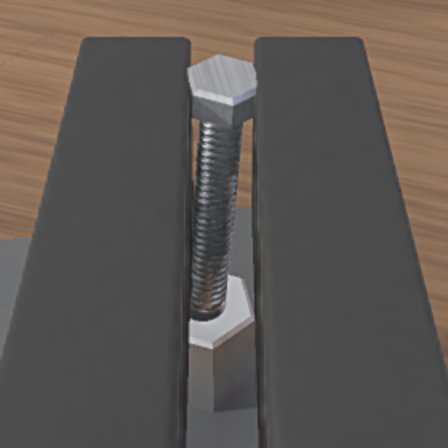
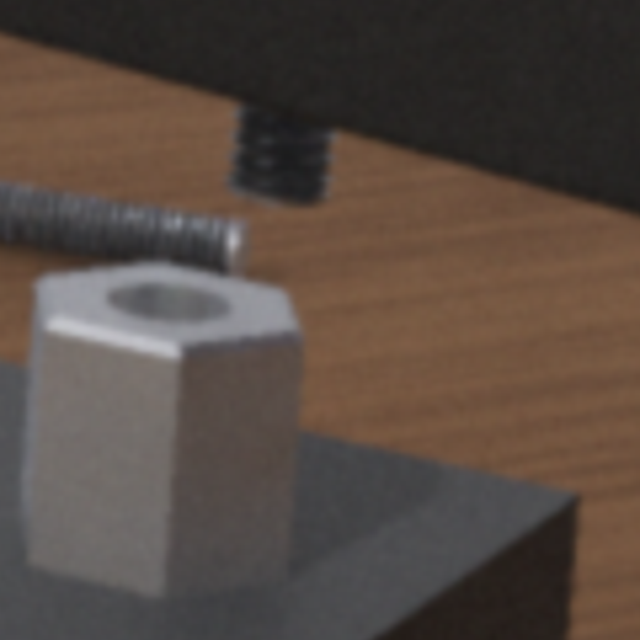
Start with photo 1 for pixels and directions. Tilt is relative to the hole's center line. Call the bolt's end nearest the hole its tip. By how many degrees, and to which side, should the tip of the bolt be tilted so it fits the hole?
3.9° to the right

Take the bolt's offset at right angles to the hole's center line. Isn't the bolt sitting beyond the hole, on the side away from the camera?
No

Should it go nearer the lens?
No
